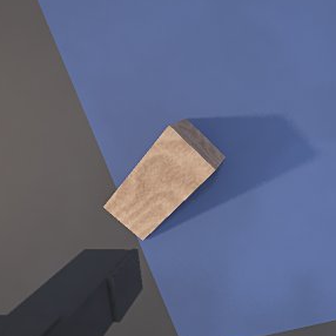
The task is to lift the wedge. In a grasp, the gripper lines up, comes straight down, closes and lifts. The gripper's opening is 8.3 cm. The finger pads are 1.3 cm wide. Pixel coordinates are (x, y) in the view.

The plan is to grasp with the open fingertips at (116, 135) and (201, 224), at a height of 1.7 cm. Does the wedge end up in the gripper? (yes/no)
yes
